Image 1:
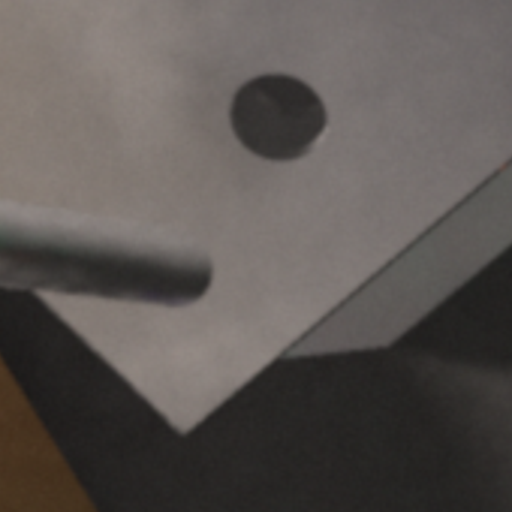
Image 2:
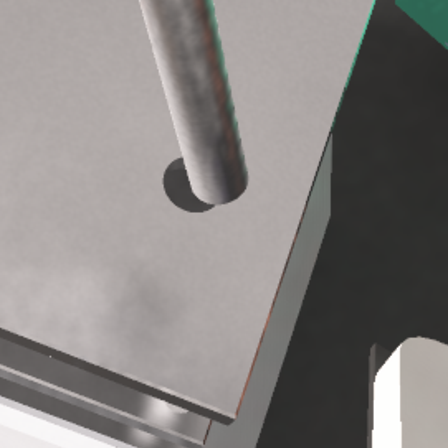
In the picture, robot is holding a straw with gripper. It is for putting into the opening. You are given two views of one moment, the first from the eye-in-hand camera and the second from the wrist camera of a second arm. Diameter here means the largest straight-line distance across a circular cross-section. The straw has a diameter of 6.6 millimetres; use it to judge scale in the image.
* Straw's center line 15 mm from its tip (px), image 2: [200, 99]
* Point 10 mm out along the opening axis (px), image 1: [269, 145]
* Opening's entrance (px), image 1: [278, 117]
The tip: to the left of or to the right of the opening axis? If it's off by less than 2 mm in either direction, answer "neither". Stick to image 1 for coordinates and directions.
Left
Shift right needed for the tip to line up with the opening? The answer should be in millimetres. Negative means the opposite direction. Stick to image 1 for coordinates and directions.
3.9
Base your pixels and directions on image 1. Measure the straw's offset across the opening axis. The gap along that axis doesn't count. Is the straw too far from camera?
Yes
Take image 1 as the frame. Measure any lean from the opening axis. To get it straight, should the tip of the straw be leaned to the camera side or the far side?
Lean it 12.6° to the camera side.
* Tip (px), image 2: [219, 180]
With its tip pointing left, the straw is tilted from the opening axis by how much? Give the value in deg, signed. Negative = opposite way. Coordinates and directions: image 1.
-20.7
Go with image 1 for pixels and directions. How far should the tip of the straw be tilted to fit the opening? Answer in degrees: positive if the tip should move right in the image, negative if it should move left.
-20.7°
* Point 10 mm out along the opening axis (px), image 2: [212, 152]
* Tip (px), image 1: [174, 268]
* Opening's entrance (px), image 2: [193, 184]
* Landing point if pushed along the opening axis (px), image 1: [201, 195]
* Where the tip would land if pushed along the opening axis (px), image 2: [173, 251]
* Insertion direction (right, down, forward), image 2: [-0.33, 0.29, 0.90]
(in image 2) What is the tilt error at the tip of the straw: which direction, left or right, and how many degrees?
Right, 22.4°
